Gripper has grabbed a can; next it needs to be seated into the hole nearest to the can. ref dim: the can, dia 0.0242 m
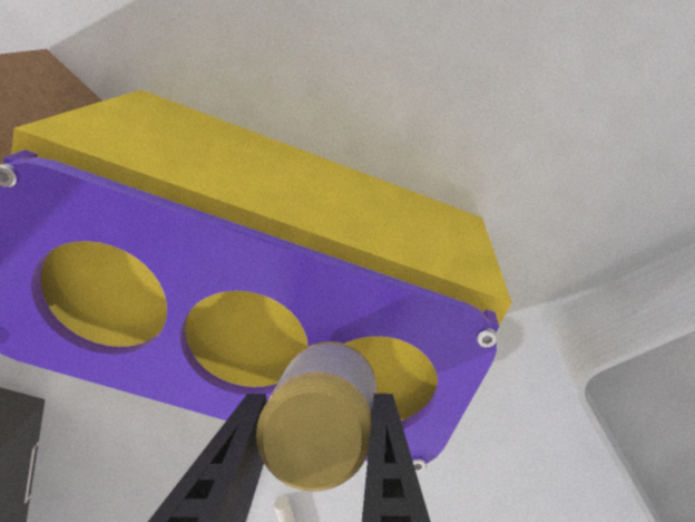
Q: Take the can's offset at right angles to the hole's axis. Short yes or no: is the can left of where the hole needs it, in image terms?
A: Yes

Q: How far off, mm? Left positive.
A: 12.5 mm

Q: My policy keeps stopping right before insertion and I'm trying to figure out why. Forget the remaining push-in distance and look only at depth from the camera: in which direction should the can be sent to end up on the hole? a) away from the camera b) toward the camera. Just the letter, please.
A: a

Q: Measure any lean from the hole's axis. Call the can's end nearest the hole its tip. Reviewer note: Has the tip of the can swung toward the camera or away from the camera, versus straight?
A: The tip has swung 19° away from the camera.

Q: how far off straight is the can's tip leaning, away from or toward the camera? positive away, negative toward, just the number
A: +19°

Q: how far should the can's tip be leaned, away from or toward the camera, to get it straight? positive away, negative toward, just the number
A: -19°
